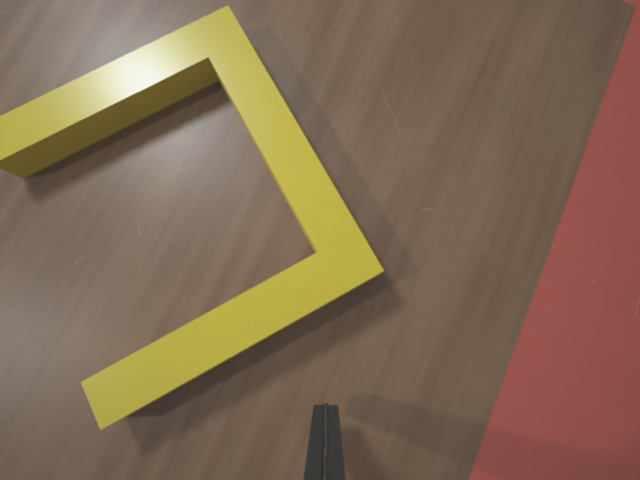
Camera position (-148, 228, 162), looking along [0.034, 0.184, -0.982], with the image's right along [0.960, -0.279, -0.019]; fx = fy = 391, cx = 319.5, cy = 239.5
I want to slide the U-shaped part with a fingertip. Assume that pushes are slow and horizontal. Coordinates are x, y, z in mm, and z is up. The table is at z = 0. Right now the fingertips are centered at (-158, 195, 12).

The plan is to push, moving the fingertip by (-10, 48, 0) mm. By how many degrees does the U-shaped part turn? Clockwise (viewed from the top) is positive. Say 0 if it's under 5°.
0
